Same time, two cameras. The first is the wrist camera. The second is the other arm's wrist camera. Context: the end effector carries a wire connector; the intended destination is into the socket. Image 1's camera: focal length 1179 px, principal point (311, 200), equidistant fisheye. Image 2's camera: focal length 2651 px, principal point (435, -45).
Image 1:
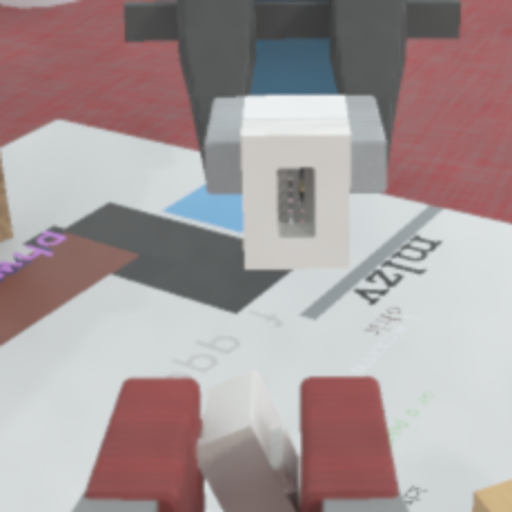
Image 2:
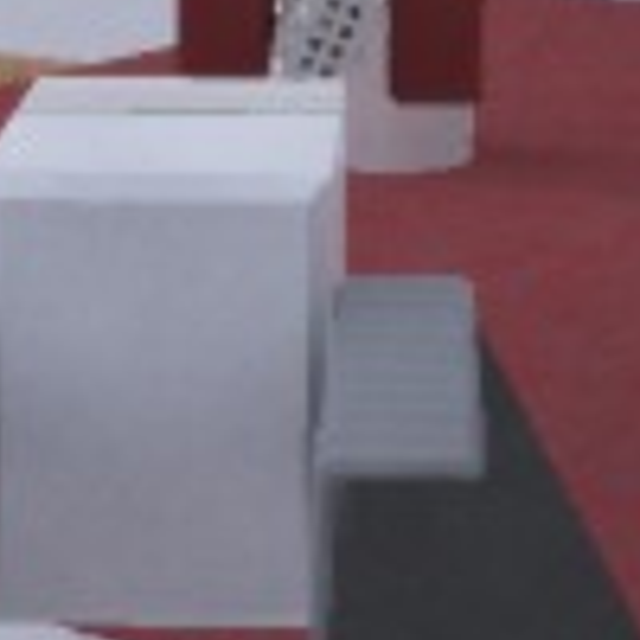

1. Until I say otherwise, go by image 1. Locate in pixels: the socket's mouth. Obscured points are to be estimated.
(296, 203)
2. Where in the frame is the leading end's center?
(254, 423)
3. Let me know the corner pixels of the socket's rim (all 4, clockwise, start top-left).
(276, 167), (315, 167), (315, 238), (277, 238)
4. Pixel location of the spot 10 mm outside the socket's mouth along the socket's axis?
(296, 226)
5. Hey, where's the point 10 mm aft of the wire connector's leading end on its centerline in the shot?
(252, 460)
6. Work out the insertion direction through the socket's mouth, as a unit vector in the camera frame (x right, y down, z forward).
[-0.02, -0.37, 0.93]
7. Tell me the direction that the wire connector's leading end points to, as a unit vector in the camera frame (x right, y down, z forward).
[-0.02, -0.23, 0.97]
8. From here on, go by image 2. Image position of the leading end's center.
(325, 47)
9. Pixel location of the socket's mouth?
(191, 277)
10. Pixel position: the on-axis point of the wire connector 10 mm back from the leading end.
(330, 9)
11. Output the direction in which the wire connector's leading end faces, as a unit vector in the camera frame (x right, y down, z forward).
[0.00, 0.31, -0.95]
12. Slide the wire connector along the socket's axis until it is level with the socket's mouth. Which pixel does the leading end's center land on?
(283, 279)
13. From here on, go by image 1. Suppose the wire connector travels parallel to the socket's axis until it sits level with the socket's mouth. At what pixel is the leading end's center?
(263, 203)
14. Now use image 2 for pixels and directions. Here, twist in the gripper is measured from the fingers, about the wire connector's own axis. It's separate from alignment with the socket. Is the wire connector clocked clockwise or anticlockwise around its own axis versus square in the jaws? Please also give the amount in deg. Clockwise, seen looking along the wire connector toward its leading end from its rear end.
Anticlockwise, 23.6°
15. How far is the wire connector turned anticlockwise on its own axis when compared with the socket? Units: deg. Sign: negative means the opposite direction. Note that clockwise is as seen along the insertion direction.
23.6
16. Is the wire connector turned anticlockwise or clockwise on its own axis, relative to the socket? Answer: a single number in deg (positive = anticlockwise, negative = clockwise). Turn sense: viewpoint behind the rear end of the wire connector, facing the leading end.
23.6
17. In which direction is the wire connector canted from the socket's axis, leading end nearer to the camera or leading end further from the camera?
Further
